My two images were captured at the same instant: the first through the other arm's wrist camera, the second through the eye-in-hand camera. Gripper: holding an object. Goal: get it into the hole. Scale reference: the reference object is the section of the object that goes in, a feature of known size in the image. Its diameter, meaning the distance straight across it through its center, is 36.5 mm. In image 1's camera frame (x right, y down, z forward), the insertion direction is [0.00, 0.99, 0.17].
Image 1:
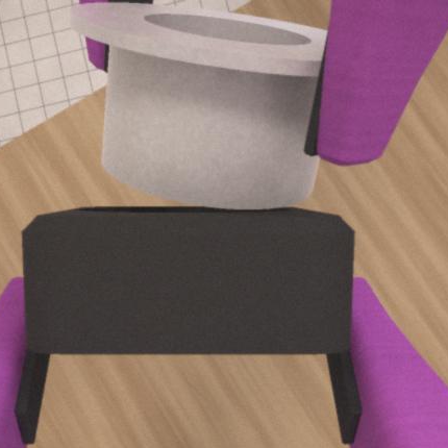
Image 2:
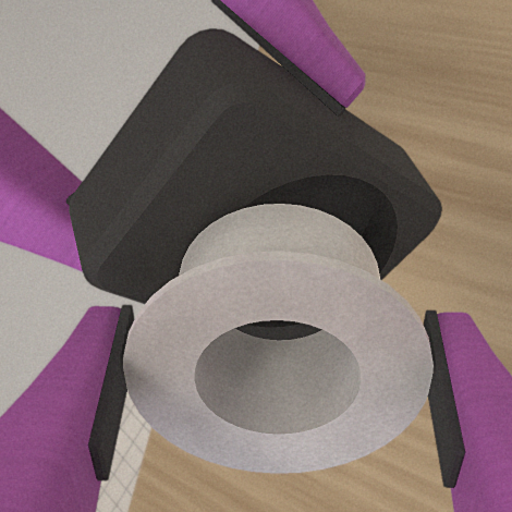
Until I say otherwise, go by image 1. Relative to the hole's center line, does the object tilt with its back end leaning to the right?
yes
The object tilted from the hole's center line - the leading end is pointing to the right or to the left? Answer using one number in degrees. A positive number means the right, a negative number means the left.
-7
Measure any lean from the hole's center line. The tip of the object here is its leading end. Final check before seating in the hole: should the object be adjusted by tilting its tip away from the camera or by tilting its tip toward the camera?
It should be adjusted by tilting its tip 18° toward the camera.
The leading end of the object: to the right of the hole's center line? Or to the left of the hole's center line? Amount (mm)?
4.1 mm right
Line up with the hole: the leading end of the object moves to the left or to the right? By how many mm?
4.1 mm left
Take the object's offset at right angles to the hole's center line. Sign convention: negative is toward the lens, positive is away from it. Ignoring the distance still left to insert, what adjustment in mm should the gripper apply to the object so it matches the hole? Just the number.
5.8
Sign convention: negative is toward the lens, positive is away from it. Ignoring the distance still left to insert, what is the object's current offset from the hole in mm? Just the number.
-5.8
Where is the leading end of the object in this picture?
[207, 170]
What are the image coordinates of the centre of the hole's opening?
[184, 209]
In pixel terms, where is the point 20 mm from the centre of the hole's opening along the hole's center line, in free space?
[184, 94]
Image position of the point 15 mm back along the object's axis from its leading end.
[220, 81]
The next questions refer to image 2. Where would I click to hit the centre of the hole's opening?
[303, 257]
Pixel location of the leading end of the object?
[279, 287]
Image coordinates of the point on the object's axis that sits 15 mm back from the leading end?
[278, 345]
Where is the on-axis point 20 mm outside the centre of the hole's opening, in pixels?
[341, 335]
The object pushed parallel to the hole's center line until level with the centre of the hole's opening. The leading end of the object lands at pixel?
[268, 262]
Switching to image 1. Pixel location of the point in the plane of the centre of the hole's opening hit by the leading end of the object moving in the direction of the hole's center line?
[207, 210]
